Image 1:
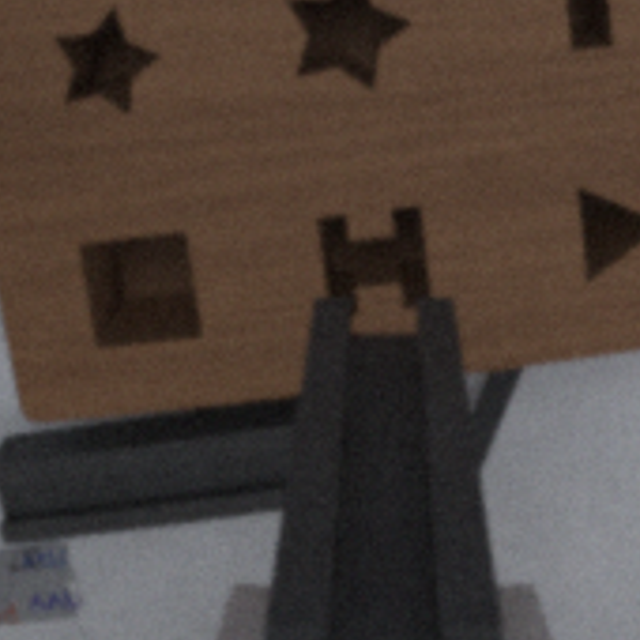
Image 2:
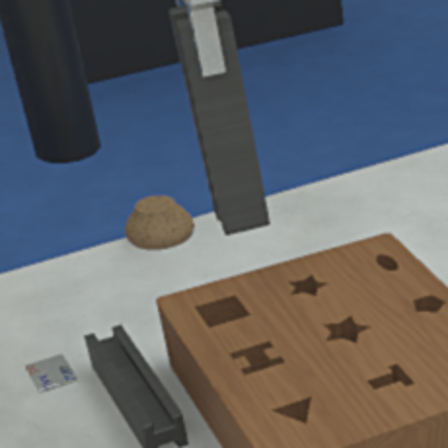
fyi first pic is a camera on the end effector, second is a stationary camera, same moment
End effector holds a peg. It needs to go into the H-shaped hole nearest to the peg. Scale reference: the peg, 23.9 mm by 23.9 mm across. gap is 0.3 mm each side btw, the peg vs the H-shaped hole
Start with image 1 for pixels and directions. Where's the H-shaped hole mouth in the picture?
(375, 262)
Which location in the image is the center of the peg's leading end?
(384, 360)
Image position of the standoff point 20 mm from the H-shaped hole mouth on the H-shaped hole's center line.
(376, 284)
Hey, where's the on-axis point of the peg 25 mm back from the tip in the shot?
(384, 416)
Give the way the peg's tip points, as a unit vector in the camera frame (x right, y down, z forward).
[0.00, -0.23, 0.97]
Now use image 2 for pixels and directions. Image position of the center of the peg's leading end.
(243, 221)
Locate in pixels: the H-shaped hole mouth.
(257, 357)
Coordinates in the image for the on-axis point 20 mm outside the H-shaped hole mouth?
(252, 328)
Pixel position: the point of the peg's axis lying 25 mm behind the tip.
(233, 177)
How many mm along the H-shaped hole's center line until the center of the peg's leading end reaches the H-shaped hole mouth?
85.3 mm
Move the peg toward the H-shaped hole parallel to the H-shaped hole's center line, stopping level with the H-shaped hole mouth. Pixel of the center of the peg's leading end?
(263, 356)
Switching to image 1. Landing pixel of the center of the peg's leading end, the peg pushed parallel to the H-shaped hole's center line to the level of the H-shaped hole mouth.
(376, 246)
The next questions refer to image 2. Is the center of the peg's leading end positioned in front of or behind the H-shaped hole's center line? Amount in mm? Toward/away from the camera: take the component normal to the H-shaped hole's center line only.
0.2 mm behind
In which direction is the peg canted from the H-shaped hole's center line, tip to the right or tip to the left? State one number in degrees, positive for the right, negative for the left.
3
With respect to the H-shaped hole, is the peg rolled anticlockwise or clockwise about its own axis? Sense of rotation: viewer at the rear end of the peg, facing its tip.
Clockwise
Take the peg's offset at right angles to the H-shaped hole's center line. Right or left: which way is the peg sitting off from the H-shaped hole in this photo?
right
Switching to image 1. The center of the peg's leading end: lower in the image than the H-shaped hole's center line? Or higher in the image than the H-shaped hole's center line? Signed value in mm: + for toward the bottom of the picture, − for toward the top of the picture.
-3.7
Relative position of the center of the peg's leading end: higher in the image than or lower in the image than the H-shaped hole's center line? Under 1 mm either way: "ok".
Higher
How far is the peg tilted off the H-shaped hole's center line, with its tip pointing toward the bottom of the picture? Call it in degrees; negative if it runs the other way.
-3
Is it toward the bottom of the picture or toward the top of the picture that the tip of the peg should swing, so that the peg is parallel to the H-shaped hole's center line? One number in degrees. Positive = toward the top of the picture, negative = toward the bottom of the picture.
-3
